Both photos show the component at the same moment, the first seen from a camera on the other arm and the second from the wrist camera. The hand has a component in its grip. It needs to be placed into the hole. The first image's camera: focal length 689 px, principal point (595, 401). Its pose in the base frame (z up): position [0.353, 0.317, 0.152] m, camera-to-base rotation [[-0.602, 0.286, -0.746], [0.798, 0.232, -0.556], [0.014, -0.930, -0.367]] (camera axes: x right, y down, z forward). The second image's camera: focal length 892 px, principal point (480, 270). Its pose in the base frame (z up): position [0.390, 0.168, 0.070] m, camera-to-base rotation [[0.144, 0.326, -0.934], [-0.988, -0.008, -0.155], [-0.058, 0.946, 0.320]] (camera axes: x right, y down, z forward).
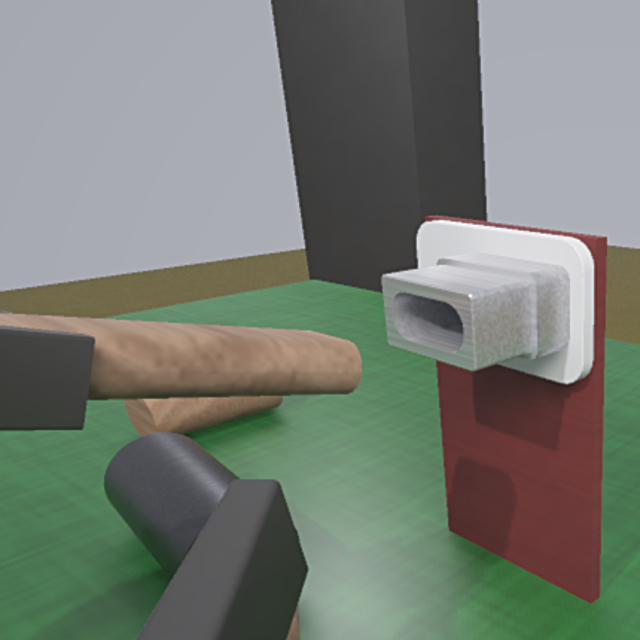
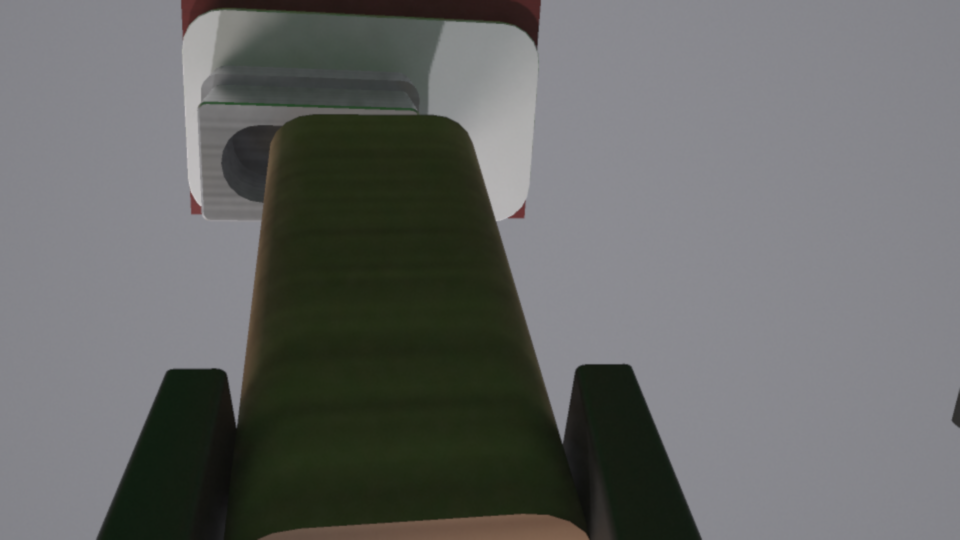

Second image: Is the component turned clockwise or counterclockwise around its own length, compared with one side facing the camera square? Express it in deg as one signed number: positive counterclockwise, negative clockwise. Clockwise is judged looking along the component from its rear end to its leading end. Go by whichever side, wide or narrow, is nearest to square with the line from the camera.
-5

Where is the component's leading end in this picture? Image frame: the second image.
(373, 156)

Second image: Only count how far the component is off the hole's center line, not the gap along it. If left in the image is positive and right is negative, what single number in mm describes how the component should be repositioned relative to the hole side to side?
+9.7 mm

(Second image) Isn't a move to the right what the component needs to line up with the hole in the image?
No

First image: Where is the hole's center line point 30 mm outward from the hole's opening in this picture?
(324, 346)

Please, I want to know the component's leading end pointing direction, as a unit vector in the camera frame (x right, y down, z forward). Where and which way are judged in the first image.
[0.59, -0.03, 0.81]

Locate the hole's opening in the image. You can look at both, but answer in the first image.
(426, 321)

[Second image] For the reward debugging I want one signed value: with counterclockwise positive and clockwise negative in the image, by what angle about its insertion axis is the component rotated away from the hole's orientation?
2°

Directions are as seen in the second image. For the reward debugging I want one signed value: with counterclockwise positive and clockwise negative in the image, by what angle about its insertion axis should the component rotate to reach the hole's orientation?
-2°

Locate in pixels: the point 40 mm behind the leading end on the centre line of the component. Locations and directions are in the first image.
(151, 358)

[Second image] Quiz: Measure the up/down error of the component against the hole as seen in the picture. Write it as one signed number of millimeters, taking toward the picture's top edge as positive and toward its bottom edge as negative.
+6.5 mm

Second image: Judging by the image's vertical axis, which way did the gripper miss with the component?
Up

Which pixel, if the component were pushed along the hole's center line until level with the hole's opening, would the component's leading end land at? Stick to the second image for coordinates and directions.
(365, 126)

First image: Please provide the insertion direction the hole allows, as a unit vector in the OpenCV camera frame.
[0.62, -0.28, 0.73]

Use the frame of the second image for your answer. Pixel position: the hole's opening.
(311, 165)

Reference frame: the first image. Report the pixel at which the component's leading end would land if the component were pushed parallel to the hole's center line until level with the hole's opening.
(406, 340)

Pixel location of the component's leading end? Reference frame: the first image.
(326, 361)

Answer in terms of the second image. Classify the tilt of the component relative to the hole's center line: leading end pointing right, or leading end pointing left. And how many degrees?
right, 1°

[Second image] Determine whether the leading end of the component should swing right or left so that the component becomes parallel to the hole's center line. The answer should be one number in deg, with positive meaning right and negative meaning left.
-1

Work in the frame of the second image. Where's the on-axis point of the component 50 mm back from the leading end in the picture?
(394, 384)

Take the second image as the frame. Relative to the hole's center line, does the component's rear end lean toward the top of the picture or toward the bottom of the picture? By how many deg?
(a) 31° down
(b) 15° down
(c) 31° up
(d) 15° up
b

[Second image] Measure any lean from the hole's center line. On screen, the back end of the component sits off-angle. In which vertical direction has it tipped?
Down

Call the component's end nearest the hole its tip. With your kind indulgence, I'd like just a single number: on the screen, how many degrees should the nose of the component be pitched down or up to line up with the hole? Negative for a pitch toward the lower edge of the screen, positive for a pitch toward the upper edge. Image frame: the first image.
+14°

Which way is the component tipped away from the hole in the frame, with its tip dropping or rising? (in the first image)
dropping
